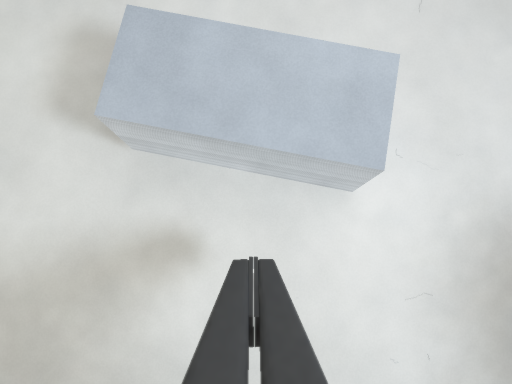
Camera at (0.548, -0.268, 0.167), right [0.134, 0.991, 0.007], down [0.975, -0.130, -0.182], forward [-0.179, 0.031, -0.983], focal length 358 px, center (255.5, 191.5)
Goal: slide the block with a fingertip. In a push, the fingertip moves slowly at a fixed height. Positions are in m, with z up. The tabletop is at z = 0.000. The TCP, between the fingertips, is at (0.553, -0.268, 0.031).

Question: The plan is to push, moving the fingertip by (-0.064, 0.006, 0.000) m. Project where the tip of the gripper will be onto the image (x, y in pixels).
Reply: (247, 107)

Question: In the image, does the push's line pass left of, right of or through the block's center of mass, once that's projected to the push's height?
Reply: Through it

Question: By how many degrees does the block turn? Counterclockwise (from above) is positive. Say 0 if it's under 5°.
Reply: 0

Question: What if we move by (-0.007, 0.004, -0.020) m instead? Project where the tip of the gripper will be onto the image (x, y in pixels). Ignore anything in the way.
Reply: (259, 251)

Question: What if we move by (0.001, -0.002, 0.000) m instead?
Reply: (248, 275)

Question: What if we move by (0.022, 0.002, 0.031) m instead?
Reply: (272, 352)

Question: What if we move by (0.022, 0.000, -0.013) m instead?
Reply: (260, 324)

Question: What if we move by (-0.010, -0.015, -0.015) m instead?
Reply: (215, 249)

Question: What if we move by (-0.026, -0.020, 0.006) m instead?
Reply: (190, 207)
